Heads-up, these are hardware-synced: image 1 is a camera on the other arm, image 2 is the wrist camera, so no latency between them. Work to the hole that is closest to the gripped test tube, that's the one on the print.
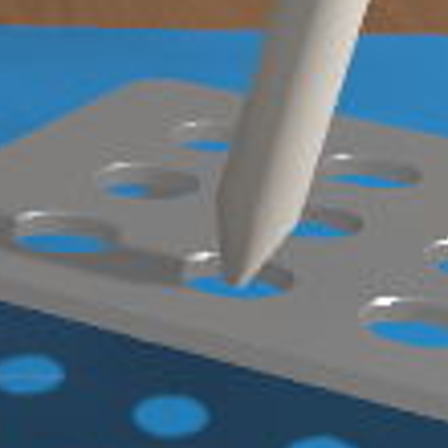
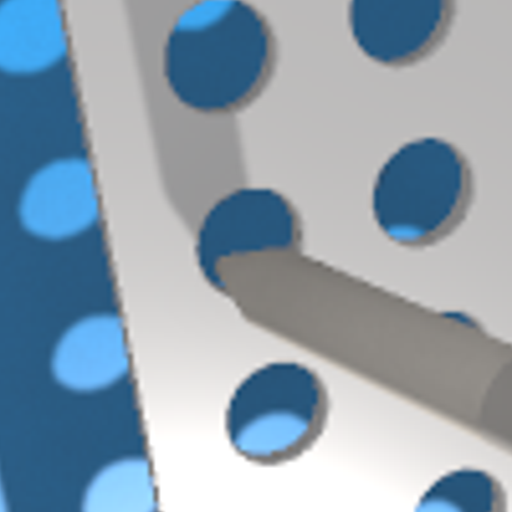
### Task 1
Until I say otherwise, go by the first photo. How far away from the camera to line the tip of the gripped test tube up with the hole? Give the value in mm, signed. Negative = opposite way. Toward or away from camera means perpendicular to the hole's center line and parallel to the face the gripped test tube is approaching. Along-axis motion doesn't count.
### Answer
4

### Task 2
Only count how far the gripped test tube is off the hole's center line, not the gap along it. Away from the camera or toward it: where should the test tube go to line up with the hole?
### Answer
Away from it

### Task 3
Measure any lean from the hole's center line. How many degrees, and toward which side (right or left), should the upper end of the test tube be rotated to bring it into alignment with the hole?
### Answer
12° to the left

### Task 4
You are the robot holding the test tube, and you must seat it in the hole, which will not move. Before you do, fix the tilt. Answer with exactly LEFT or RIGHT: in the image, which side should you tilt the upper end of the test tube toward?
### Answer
LEFT

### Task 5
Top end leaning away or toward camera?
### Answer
away
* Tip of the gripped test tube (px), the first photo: x=233, y=284
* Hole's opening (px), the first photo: x=235, y=274
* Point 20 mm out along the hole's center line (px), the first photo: x=255, y=71
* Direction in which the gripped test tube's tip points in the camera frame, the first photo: [-0.29, 0.93, 0.25]
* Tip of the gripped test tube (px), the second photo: x=223, y=265
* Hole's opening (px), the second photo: x=251, y=243
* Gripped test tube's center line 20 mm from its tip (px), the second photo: x=367, y=332
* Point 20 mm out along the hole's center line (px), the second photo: x=341, y=307
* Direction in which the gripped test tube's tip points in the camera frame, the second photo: [-0.54, -0.32, 0.78]
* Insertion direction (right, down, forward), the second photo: [-0.27, -0.32, 0.91]
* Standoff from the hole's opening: 0 mm
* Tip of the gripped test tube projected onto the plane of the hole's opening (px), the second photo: x=222, y=264
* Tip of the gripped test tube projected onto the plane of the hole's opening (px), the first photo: x=232, y=288
